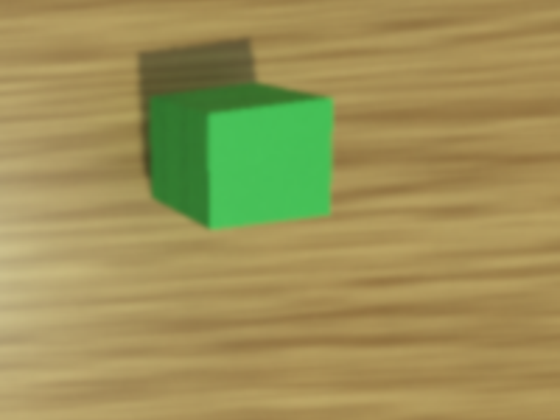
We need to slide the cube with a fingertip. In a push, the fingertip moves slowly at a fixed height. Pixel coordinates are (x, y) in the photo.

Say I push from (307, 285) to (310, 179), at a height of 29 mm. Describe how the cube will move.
It slides, and turns counterclockwise by about 25° (seen from above).
